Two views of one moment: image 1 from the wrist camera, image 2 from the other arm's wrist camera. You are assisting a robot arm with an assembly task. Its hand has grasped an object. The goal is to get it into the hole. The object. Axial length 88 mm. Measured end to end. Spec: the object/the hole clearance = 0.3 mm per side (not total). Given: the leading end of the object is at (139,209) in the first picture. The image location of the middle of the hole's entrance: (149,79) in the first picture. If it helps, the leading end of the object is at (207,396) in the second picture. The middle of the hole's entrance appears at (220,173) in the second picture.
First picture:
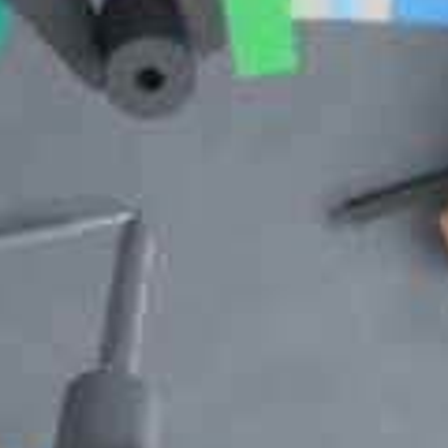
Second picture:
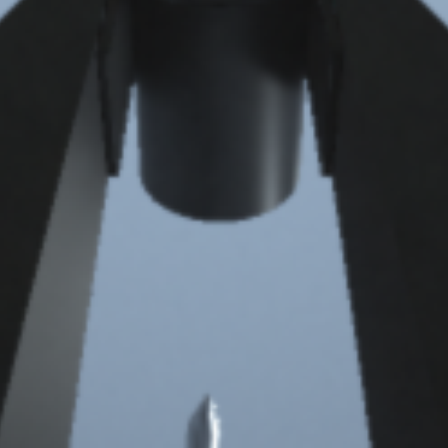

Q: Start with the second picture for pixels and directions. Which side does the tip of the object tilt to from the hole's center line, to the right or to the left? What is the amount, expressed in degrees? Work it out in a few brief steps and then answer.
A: Tip at (207,396)
10 mm back along its center line: (202,441)
If it were straight, that would be at (208,439)
The difference has a component of 5.8 px to the left
At about 7.75 px/mm, that's 5.8 / 7.75 = 0.7 mm
Its tail end leans asin(0.7 / 10) = 4° that way, so its tip points to the right
Answer: Right, 4°
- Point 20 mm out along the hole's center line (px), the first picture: (150,143)
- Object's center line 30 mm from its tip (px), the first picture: (115,377)
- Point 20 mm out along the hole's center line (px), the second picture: (220,309)
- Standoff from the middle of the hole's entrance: 36.3 mm
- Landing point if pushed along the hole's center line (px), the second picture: (204,176)
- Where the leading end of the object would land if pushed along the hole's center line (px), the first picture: (139,79)

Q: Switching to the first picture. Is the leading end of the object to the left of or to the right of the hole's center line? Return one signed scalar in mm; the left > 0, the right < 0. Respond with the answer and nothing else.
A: 1.6

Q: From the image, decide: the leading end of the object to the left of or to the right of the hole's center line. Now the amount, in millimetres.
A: Left, 1.6 mm
